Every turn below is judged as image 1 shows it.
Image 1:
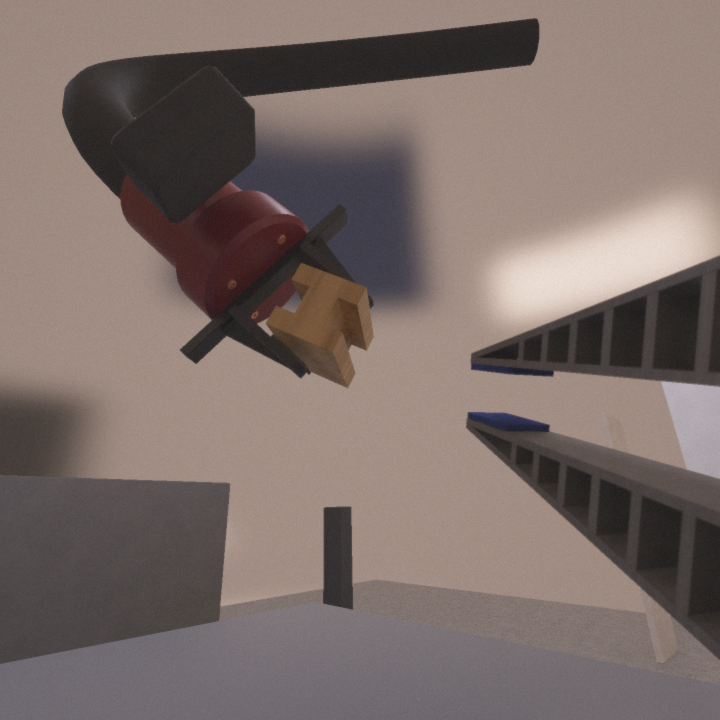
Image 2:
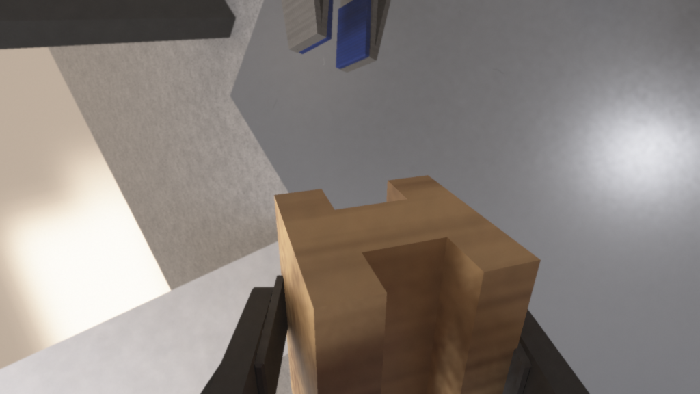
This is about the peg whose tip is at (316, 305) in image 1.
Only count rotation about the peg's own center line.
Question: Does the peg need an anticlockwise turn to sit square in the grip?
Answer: No
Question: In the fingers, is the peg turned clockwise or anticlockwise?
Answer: Anticlockwise
